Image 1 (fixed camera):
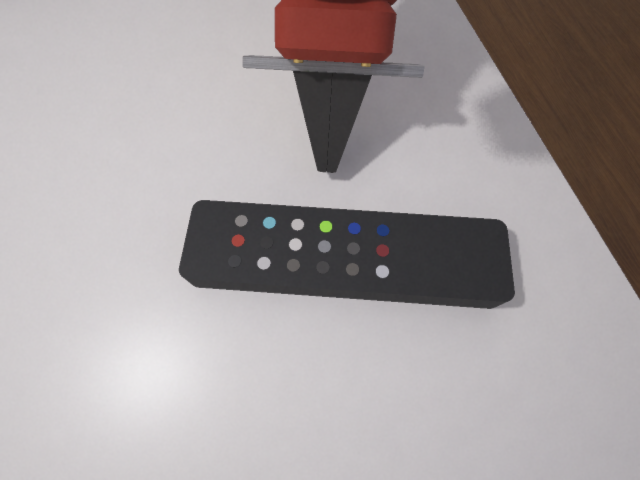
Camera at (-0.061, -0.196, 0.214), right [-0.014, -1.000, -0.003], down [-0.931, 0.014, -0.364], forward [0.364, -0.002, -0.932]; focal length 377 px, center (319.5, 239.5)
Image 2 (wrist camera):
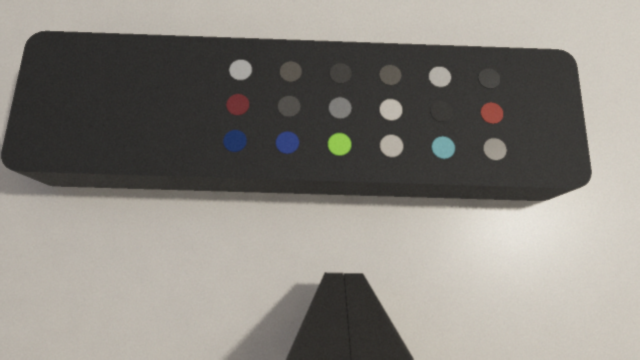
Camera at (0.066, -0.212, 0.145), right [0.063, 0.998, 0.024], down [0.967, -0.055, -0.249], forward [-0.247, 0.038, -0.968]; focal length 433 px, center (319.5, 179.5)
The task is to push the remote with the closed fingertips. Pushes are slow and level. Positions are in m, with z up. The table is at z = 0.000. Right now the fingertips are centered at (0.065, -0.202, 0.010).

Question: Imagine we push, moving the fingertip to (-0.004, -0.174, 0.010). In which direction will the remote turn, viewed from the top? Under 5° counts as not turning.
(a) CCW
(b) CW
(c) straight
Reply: a
